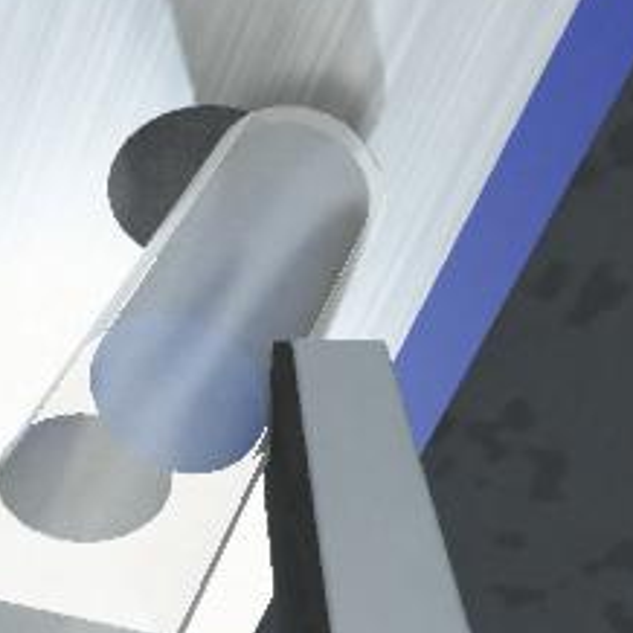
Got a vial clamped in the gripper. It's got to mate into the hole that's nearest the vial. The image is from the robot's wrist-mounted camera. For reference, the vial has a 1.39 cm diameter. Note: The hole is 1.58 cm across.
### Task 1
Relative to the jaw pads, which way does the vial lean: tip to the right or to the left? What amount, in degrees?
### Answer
Right, 19°

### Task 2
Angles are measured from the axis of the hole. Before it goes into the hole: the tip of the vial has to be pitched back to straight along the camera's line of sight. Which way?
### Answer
Toward the lens

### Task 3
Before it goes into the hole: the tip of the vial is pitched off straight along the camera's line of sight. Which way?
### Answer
Away from the lens

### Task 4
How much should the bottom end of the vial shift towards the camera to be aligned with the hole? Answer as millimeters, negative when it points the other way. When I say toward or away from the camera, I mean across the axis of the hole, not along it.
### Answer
-1.3

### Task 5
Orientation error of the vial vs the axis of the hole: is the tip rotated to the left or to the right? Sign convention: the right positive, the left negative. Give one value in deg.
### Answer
18

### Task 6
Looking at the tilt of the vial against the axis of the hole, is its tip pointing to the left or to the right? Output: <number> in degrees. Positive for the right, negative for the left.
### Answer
18

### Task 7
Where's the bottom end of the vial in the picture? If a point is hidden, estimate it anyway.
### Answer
(300, 182)

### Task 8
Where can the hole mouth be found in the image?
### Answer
(206, 187)

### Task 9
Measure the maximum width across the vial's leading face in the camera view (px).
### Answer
162 px

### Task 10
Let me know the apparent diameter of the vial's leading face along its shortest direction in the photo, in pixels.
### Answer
139 px

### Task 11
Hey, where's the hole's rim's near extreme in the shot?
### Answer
(196, 105)

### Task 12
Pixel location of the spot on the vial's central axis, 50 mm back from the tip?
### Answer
(77, 565)

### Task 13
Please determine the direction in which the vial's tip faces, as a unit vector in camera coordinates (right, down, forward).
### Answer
[0.34, -0.39, 0.86]

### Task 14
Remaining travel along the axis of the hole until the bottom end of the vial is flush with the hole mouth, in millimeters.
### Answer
2.4 mm

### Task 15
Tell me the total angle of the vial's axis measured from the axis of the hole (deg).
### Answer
21°
